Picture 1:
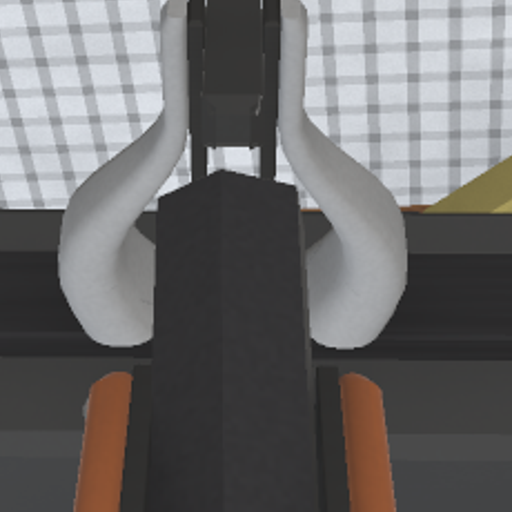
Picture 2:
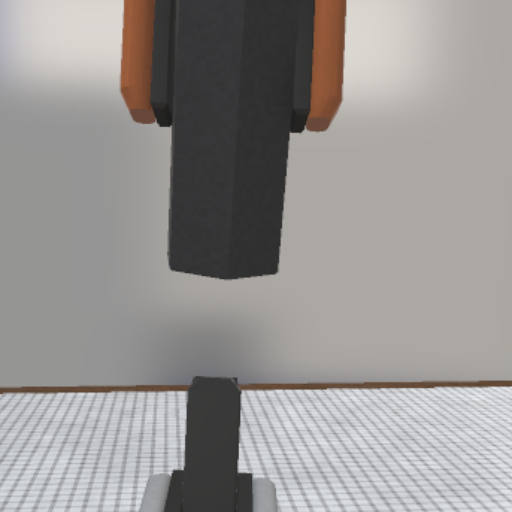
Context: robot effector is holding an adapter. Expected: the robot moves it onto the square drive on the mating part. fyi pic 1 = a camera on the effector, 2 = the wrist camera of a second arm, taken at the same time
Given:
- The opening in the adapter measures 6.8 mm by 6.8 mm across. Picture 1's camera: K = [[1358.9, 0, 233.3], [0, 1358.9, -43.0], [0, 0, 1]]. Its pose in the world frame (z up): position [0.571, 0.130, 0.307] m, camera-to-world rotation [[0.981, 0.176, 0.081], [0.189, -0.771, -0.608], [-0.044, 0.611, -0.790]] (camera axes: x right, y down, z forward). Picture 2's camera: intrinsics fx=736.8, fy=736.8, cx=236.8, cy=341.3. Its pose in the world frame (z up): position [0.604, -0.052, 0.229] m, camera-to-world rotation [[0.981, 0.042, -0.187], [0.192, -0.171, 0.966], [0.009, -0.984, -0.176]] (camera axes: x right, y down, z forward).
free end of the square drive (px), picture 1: (232, 129)
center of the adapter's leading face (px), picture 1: (231, 211)
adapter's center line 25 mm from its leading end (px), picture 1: (235, 479)
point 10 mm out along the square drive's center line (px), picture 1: (232, 188)
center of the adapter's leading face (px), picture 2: (220, 265)
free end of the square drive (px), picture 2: (215, 377)
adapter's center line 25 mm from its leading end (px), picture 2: (234, 44)
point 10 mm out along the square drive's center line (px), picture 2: (219, 294)
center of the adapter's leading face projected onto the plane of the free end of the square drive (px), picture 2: (215, 377)
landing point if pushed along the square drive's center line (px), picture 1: (232, 129)
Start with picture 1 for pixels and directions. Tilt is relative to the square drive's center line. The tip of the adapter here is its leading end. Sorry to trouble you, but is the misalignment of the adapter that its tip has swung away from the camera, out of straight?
No
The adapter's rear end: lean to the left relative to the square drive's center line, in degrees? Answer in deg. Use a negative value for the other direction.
-1
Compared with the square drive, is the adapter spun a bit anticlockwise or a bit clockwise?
anticlockwise
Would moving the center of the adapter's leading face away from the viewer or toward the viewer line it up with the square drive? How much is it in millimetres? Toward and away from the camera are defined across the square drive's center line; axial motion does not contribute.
0 mm
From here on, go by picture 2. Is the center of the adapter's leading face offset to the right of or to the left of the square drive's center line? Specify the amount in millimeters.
0 mm
